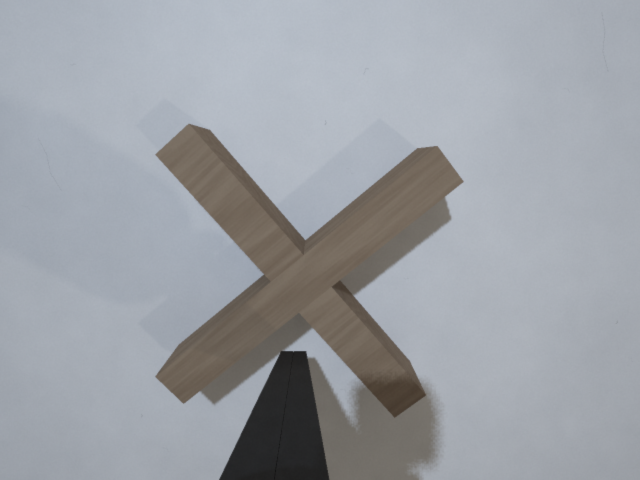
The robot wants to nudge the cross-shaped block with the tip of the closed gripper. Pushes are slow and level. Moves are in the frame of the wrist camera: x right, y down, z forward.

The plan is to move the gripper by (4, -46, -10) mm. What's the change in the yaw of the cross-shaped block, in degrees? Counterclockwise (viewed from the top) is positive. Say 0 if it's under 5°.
0
